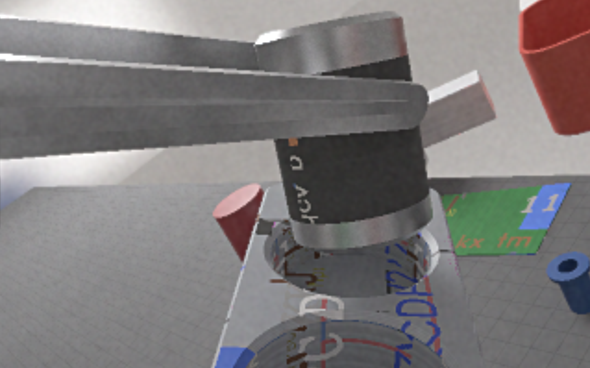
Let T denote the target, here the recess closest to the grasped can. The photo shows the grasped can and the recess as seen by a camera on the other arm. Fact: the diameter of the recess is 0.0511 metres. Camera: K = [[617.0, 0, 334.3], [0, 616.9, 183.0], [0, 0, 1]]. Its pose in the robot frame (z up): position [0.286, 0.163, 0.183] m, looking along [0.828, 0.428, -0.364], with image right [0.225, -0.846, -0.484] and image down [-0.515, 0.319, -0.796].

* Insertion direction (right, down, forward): [-0.01, 0.90, 0.43]
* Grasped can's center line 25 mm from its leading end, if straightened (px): (367, 152)

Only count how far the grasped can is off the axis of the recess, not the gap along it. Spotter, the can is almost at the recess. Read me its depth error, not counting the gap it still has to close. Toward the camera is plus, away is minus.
+8.3 mm
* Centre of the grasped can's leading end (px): (364, 230)
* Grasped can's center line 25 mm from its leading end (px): (349, 148)
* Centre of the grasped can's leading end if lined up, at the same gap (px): (351, 216)

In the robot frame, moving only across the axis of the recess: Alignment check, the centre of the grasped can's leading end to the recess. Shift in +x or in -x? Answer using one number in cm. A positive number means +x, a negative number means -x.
0.74

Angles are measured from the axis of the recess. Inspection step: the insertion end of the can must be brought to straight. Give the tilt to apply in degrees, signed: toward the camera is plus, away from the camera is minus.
-13°

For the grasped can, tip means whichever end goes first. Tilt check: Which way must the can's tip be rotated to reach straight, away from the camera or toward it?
The tip must be rotated 13° away from the camera.
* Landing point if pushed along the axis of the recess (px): (363, 260)
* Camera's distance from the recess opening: 19.6 cm

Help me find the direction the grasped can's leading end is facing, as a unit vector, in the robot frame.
[-0.28, 0.24, -0.93]

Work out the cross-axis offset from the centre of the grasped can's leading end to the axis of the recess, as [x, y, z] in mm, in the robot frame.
[7.4, 5.0, 1.8]
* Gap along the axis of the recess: 1.05 cm

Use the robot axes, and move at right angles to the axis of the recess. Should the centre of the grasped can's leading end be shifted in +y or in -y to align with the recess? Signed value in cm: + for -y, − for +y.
-0.50

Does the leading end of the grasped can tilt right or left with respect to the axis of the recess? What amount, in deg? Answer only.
Right, 12°

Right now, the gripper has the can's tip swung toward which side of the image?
Right

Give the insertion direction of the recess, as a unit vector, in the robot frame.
[-0.11, 0.48, -0.87]
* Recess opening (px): (351, 245)
